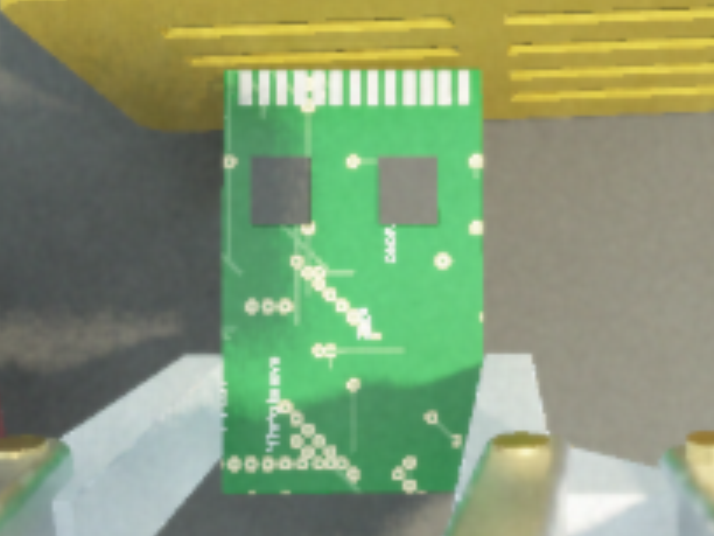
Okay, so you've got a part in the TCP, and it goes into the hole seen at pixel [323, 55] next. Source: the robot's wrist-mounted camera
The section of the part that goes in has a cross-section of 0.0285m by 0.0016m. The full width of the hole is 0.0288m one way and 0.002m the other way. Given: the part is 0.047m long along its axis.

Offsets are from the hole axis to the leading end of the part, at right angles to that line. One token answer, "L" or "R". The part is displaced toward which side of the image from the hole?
R
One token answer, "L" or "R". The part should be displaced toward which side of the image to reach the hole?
L
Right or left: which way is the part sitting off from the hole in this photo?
right
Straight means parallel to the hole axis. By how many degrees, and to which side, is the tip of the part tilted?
2° to the right
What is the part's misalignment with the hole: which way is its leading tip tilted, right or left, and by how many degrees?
Right, 2 degrees
